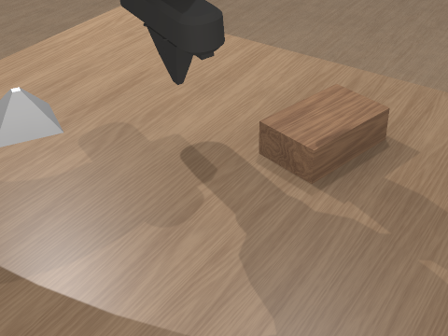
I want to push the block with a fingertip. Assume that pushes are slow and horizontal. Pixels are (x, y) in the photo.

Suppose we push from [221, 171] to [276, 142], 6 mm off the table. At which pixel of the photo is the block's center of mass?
[325, 130]

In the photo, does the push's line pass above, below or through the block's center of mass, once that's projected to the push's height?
Above it

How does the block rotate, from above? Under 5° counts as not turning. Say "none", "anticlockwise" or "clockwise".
clockwise
